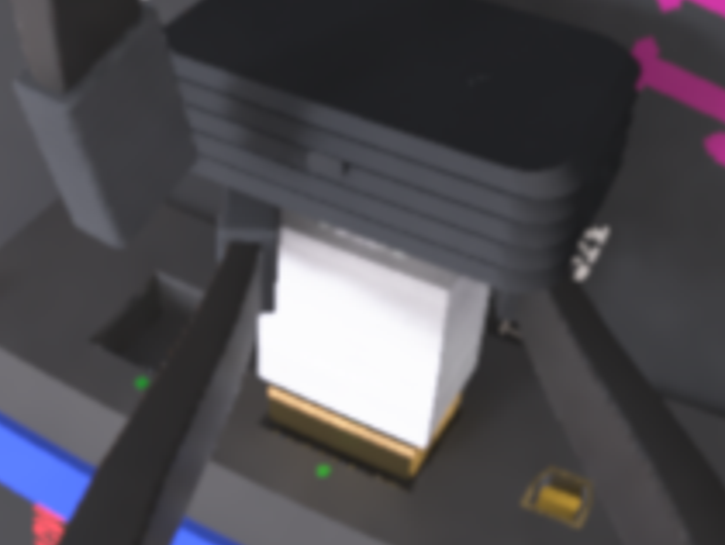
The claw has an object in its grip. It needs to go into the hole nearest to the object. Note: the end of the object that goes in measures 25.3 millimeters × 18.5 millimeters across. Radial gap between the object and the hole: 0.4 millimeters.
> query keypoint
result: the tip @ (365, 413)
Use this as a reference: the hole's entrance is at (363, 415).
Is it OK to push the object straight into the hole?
Yes. It's lined up and straight, so slide it straight in.
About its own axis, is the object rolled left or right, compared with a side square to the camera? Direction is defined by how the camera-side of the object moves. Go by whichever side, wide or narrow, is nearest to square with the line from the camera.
Left
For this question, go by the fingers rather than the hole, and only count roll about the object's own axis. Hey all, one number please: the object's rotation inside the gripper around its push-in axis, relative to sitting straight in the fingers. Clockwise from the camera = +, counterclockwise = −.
29°
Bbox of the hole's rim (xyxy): [264, 348, 460, 488]
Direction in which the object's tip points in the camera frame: [-0.01, 0.87, 0.49]
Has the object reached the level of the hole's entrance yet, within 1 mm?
Yes
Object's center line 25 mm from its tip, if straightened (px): (374, 308)
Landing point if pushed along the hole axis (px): (365, 413)
